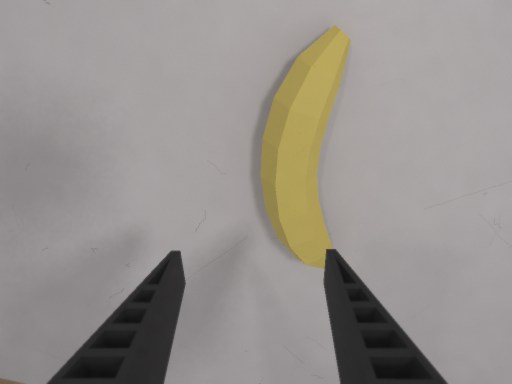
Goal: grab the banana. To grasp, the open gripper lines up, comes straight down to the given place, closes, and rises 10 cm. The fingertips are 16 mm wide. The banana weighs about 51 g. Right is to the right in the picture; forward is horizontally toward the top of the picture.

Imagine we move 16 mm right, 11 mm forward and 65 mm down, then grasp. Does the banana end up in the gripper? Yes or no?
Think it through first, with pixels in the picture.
Open fingertips: [236, 167] and [339, 165]
Their height above the table: 9 mm
Way in: clear.
The fingers overlap it by 16 mm from their tips.
Width at the pads: 28 mm
Once gripped, the pads press on it head-on.
Weight: about 51 g
Center of mass: [299, 173], 6 mm horizontally from the middle of where it's gripped
The pads can hold that.
Answer: Yes

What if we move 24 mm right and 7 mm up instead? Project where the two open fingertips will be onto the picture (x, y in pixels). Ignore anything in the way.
[245, 281] and [395, 280]

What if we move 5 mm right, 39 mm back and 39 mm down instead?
[215, 276] and [316, 275]

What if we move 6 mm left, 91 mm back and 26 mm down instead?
[198, 363] and [292, 363]

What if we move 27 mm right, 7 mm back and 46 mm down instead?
[257, 217] and [365, 215]
